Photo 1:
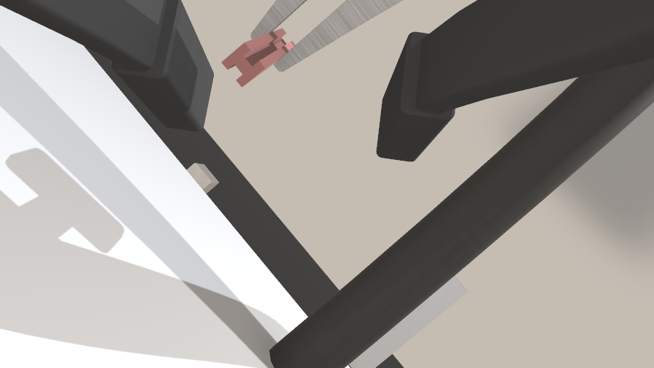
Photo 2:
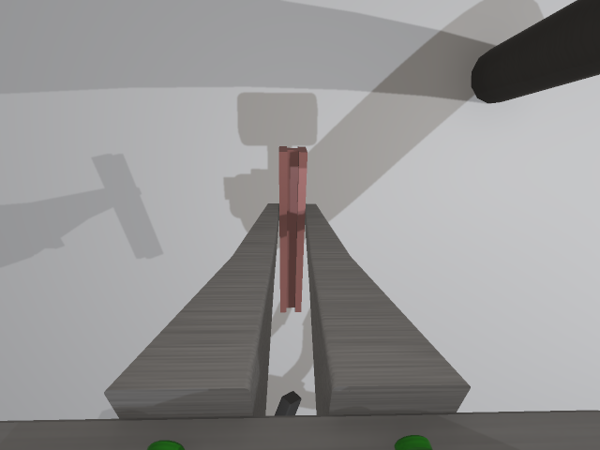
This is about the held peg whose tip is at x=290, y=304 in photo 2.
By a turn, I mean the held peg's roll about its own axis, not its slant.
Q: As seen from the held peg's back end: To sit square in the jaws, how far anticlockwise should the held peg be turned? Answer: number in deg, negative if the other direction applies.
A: -2
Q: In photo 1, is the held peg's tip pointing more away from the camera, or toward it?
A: toward
